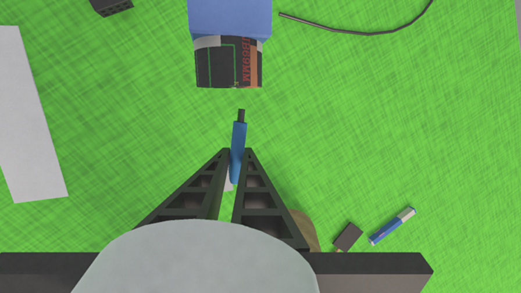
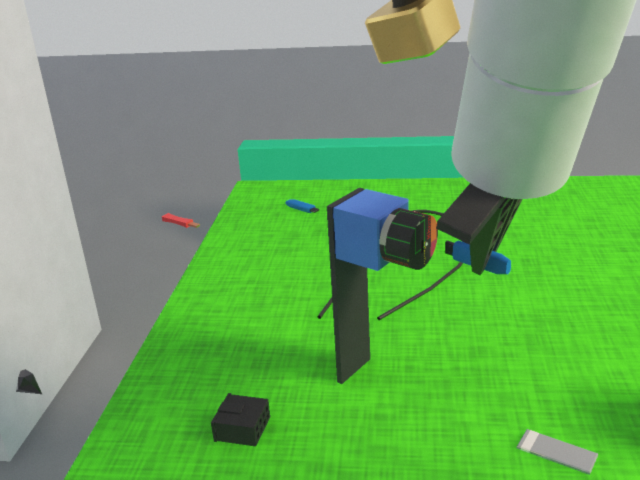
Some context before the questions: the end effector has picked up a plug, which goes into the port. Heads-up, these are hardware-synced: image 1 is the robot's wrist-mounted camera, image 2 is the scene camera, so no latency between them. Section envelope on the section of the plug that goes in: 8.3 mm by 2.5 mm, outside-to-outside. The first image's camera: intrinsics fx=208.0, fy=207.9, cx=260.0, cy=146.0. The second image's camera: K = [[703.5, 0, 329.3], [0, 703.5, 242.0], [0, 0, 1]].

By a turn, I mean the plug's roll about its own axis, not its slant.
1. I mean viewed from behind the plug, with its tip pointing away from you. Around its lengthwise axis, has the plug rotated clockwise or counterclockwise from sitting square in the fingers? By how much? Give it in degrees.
18° clockwise
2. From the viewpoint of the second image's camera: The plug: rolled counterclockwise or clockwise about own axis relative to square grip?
clockwise
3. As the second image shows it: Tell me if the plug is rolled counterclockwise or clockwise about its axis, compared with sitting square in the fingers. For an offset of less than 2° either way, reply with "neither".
clockwise
